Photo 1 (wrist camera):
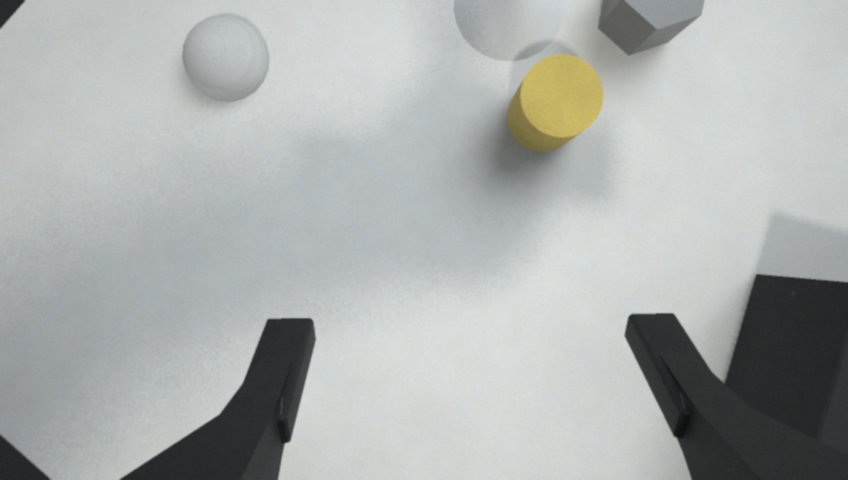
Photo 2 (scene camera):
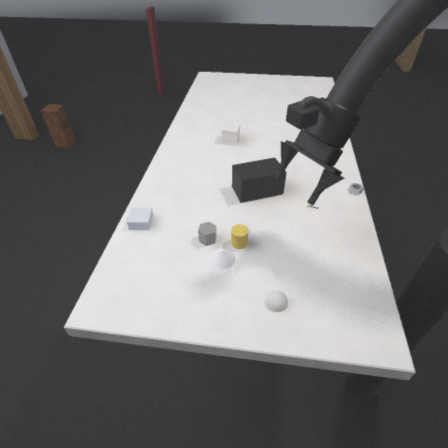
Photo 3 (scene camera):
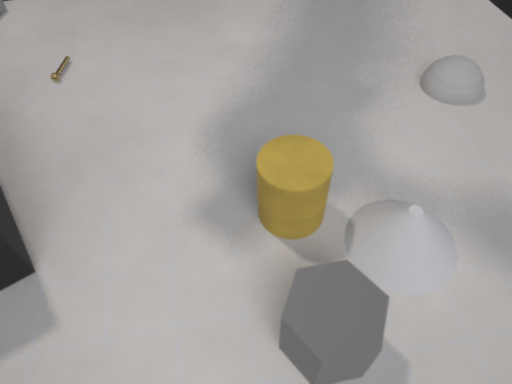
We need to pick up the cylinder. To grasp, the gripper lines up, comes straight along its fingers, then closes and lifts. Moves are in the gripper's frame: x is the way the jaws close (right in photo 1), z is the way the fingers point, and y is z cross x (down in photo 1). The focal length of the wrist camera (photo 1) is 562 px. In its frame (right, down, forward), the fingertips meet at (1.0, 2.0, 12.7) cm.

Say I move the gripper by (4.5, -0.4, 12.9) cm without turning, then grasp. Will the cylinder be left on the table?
No

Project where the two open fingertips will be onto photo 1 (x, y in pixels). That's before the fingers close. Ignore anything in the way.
(470, 126) and (636, 124)

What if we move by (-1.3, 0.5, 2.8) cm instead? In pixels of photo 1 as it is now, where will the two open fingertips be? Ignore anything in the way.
(286, 281) and (542, 277)

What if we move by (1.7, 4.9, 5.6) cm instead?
(402, 338) and (600, 335)
